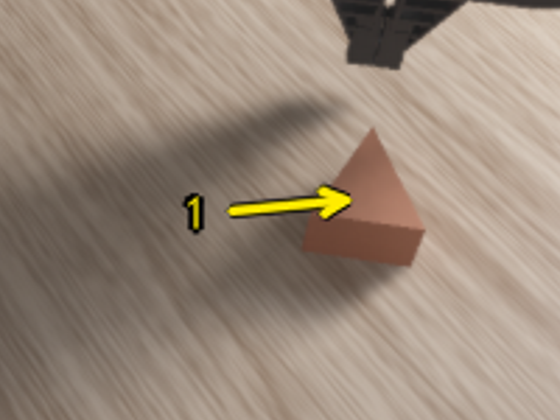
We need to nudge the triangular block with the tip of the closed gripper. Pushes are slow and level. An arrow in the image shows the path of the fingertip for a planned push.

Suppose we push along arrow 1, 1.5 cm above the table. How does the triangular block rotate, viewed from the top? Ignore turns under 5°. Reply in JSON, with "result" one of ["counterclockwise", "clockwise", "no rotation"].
{"result": "counterclockwise"}
